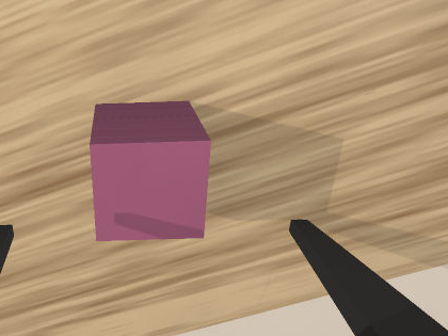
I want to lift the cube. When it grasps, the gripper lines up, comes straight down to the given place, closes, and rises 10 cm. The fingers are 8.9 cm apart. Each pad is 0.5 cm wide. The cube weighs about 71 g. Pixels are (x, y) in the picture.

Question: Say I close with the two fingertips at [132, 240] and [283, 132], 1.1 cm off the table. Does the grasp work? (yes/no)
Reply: no
